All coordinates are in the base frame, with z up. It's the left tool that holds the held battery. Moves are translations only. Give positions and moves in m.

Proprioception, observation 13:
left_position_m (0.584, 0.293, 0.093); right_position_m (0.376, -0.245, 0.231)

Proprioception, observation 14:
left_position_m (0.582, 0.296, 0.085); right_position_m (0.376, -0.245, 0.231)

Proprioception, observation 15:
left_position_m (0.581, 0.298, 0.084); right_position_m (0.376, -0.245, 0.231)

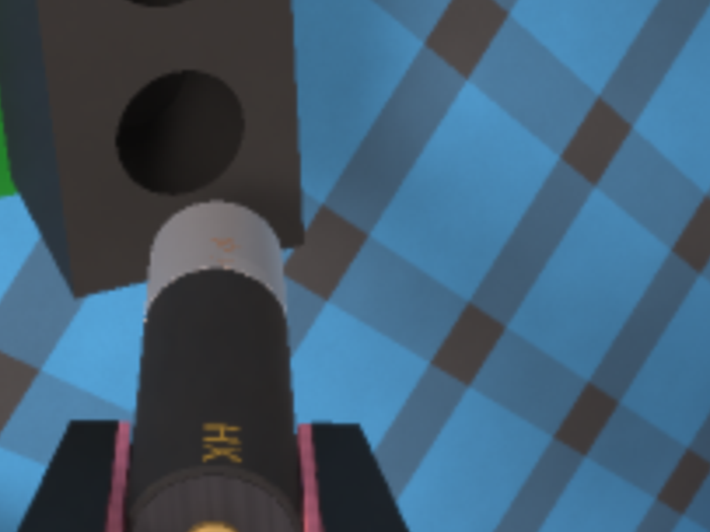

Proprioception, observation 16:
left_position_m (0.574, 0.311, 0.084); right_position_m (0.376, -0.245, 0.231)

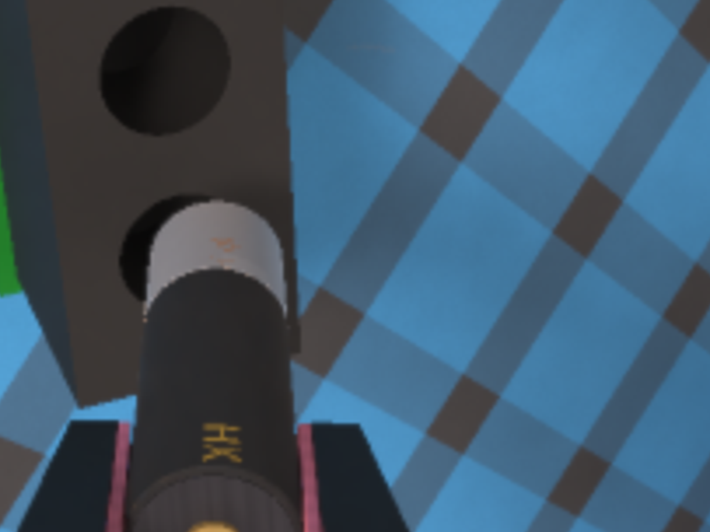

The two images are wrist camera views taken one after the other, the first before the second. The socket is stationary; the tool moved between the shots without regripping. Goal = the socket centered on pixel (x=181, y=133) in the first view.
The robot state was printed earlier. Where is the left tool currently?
(0.574, 0.311, 0.084)

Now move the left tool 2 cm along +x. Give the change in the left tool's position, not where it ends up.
(0.020, 0.000, 0.000)
